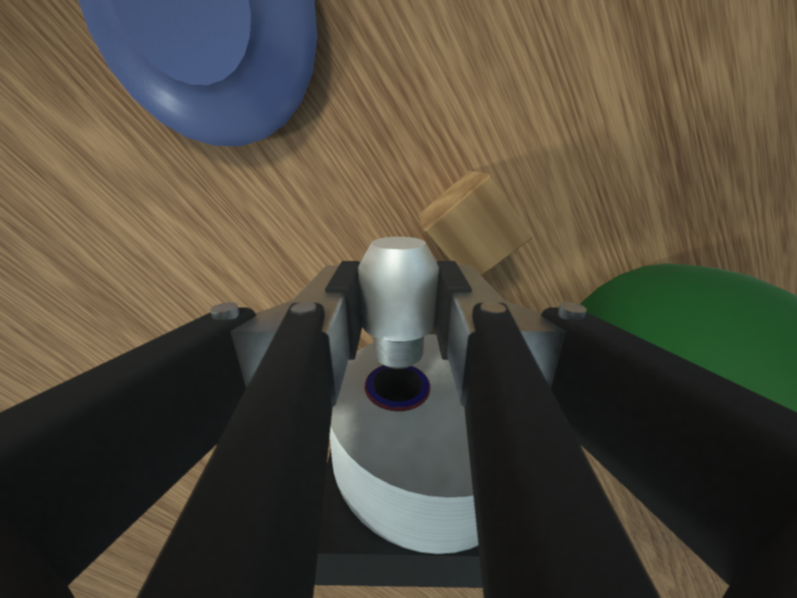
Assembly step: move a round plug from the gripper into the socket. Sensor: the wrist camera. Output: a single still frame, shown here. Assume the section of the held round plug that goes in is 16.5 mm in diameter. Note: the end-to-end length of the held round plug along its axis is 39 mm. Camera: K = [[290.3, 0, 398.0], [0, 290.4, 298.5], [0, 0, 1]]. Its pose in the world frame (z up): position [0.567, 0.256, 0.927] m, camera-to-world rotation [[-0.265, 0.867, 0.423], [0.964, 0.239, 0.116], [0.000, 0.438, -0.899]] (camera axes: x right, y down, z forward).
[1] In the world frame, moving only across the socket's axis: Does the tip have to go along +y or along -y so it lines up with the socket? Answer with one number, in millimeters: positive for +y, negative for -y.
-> 0.0
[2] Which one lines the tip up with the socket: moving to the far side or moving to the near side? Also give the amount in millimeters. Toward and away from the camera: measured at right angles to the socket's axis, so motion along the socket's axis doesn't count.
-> 2.8 mm to the near side
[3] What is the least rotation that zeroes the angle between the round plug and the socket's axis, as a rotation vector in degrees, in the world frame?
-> [0, 1, -2]
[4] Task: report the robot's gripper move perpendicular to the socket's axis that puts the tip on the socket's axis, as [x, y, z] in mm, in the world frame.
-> [0.0, 0.0, 2.8]
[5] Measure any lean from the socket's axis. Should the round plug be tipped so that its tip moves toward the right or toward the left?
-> Its tip should move toward the left.
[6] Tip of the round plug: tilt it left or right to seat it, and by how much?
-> Left by 2°
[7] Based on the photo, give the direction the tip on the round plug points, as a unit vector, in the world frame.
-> [0.96, 0.27, 0.02]
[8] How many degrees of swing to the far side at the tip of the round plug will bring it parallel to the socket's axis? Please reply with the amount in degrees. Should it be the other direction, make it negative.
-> 1
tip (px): (398, 357)
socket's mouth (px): (397, 383)
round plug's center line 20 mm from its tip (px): (398, 304)
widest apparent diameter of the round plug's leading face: 34 px
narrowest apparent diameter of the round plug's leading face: 21 px
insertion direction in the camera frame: [-0.03, 0.90, 0.44]
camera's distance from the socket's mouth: 10.3 cm
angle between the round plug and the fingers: 90°
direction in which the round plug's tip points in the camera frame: [0.00, 0.91, 0.42]
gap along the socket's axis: 8.4 mm
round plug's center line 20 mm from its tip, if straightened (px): (400, 304)
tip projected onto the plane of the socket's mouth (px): (397, 377)
